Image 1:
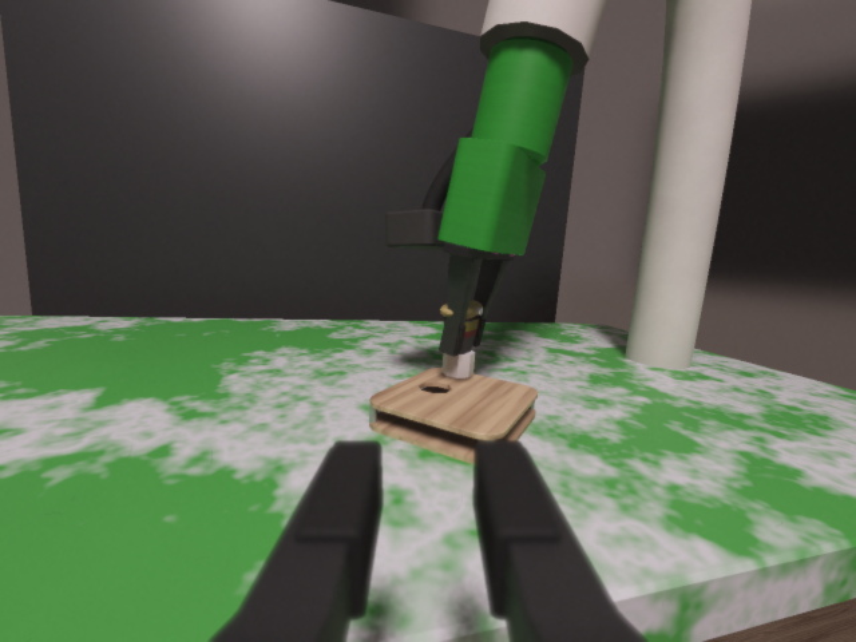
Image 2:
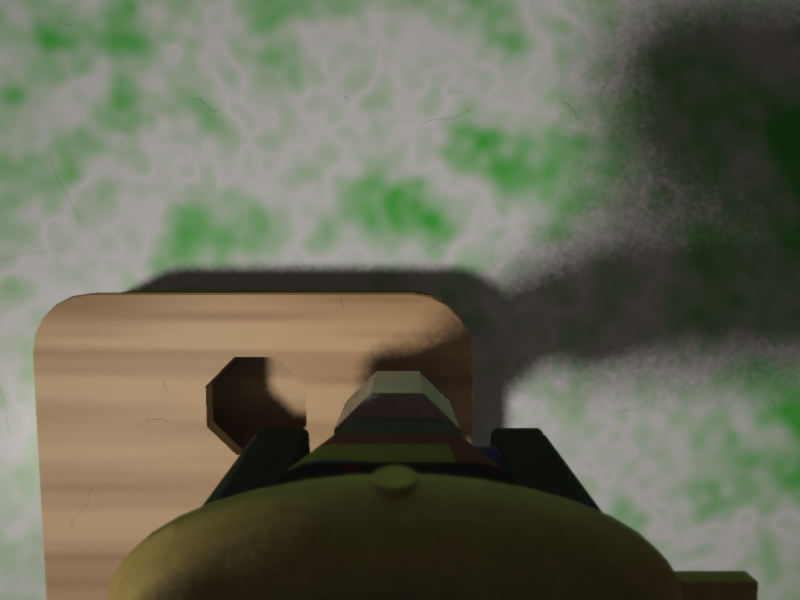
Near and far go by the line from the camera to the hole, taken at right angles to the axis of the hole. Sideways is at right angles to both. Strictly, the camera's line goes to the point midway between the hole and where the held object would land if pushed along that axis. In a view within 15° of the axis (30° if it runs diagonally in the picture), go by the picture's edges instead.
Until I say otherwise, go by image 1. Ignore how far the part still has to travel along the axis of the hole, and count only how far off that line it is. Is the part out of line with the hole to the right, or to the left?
right
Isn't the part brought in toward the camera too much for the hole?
No
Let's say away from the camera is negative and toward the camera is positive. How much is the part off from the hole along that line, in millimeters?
-27 mm
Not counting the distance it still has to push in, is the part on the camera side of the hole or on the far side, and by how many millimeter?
On the far side, 27 mm.
